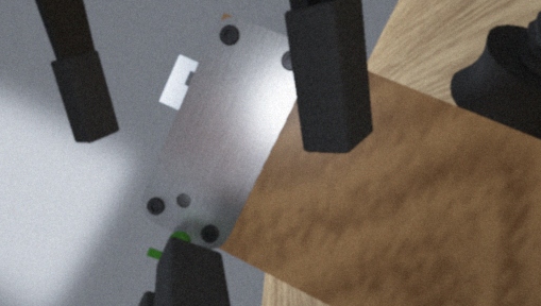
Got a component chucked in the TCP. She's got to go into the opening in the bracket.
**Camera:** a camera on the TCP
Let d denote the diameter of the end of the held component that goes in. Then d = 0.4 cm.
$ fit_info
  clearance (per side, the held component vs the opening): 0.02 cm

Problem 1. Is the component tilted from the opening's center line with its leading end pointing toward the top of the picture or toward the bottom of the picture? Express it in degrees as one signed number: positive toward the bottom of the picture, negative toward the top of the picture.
-14

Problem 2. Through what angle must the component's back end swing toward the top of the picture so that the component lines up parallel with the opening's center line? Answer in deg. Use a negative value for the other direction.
+14

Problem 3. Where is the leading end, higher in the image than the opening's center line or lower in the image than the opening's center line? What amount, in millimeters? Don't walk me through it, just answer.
9.0 mm lower

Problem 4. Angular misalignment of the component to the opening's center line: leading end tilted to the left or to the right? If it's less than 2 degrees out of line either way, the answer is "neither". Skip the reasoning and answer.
Left
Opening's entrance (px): [183, 200]
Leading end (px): [179, 231]
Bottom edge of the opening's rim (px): [183, 207]
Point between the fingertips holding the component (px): [176, 286]
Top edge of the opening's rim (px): [183, 193]
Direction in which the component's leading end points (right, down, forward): [0.00, -0.37, 0.93]
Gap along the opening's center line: 2.5 mm
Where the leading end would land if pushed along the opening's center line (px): [181, 229]
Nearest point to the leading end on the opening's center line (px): [181, 202]
